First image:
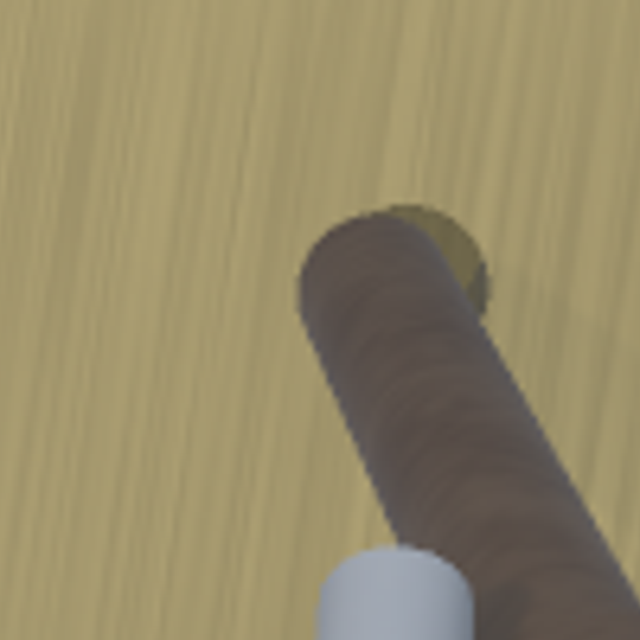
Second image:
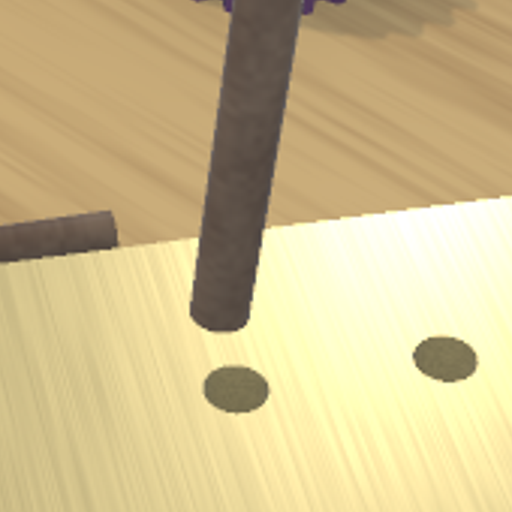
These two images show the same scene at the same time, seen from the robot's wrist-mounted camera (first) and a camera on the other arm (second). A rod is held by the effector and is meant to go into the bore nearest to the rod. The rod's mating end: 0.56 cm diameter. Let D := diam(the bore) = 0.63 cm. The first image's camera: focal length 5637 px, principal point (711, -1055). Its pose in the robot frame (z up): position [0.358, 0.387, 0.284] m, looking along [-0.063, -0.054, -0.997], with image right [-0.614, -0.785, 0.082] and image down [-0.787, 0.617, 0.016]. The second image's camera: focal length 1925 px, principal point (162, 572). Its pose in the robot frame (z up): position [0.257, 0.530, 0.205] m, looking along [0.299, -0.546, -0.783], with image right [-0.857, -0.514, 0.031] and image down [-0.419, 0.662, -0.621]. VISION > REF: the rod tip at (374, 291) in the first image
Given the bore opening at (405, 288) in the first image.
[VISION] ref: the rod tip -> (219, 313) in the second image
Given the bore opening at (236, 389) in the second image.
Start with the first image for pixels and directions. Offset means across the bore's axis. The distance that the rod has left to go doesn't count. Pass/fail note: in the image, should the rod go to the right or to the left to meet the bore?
To the right
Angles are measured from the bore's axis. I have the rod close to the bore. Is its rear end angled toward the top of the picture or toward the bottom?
Top
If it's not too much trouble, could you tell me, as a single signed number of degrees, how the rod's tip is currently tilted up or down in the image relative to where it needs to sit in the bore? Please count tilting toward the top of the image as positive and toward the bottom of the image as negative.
-2°
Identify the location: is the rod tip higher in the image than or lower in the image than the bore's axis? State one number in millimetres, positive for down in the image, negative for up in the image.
-2.1
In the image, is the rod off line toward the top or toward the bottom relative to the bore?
Toward the top
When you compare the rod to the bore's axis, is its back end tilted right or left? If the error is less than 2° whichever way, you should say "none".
right
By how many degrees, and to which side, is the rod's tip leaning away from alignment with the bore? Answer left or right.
5 degrees, left
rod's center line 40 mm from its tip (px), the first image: (522, 590)
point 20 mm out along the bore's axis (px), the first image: (421, 438)
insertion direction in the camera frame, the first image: [-0.08, -0.02, 1.00]
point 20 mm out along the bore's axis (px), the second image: (250, 227)
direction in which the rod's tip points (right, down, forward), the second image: [-0.10, 0.67, 0.74]
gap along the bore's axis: 8.4 mm
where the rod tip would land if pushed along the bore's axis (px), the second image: (214, 377)
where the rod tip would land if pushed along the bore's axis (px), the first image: (369, 234)
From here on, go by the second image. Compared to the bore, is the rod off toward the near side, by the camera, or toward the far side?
Toward the far side, 1.3 mm.
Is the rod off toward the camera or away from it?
away
